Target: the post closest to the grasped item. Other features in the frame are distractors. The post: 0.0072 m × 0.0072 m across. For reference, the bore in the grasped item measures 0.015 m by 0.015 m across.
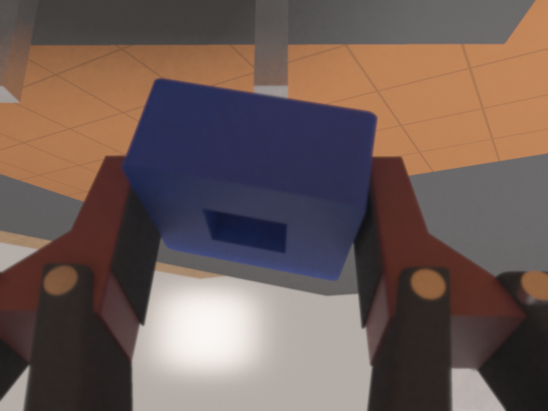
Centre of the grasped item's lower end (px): [265, 153]
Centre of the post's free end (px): [271, 94]
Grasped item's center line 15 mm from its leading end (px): [249, 221]
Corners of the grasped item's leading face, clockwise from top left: [151, 75], [379, 111], [348, 210], [188, 182]
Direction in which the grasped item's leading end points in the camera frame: [0.20, -0.89, 0.41]
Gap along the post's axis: 15.4 mm
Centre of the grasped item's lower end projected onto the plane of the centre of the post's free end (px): [266, 85]
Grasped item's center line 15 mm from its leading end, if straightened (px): [264, 226]
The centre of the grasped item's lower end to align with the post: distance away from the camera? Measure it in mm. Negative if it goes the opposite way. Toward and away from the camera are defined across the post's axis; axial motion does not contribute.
3.7
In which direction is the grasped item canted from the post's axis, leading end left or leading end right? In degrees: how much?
Right, 11°
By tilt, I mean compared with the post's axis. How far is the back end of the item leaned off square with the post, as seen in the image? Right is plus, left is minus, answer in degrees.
-11°
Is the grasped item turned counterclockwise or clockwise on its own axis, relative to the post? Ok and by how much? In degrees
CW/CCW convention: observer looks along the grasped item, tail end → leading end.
0°
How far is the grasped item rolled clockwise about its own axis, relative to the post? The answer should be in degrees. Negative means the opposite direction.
0
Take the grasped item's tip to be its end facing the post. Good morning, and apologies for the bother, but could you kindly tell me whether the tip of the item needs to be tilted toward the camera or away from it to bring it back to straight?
Toward
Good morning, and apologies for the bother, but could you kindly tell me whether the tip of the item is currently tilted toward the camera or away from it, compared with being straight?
Away
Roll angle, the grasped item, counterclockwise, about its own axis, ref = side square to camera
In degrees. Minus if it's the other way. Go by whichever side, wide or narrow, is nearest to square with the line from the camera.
8
